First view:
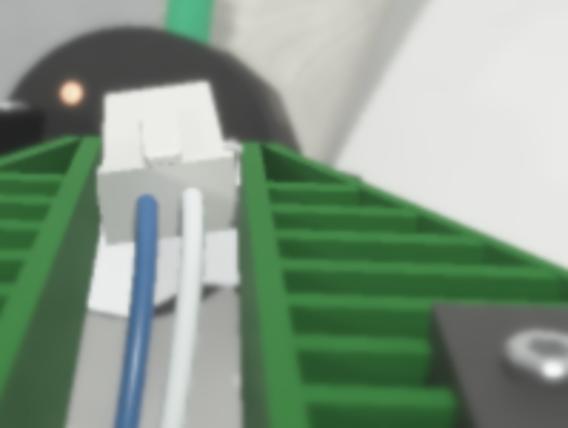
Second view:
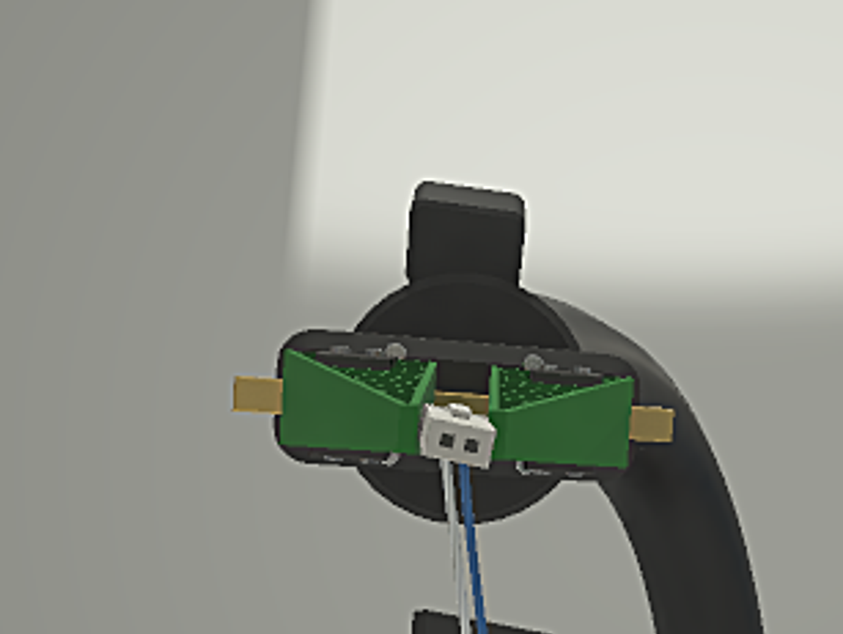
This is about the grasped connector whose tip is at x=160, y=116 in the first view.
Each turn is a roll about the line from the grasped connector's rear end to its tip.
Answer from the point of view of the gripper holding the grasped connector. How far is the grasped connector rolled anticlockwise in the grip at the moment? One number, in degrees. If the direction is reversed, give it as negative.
8.6
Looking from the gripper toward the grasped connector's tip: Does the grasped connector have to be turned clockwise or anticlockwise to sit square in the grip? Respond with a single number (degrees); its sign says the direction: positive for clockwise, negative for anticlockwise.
8.6
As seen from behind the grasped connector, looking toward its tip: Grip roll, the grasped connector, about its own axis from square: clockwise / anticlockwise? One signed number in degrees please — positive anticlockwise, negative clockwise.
8.6
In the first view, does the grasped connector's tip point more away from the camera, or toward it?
Away
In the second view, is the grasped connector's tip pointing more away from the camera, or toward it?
Toward
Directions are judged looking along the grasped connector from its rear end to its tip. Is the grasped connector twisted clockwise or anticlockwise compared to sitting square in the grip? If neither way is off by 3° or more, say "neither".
Anticlockwise
